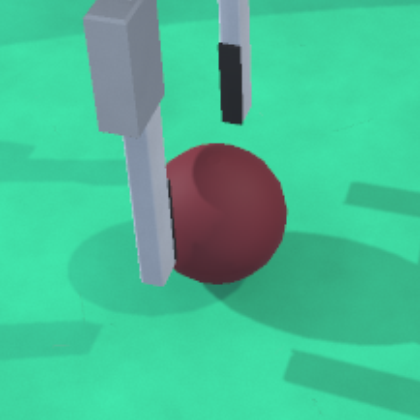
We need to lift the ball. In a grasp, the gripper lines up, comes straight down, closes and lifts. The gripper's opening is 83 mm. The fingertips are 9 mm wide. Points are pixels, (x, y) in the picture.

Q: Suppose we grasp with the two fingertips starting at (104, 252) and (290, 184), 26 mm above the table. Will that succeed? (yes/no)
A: yes
